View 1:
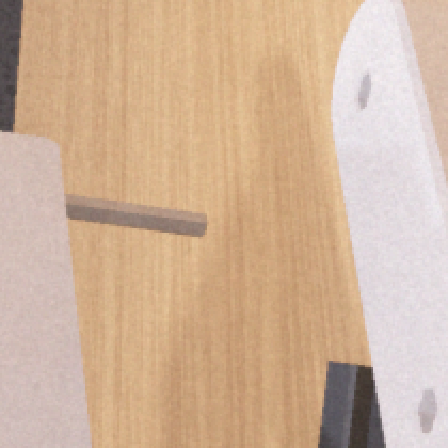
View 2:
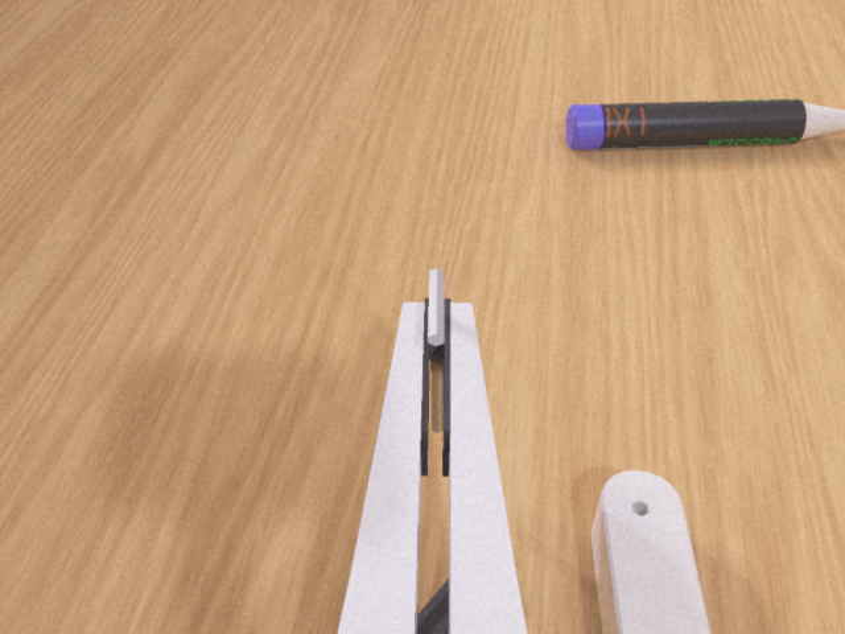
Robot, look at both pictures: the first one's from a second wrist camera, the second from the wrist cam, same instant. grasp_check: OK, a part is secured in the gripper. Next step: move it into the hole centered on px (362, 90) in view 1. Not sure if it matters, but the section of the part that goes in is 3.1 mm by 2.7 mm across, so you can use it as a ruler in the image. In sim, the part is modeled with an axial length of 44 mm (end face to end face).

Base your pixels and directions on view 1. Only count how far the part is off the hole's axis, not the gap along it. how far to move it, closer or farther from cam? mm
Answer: closer, 41.3 mm
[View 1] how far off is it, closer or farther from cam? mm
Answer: farther, 41.3 mm
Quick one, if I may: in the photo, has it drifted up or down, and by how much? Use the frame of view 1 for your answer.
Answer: Down, 16.1 mm
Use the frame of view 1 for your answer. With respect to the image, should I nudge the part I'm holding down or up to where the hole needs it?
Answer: up
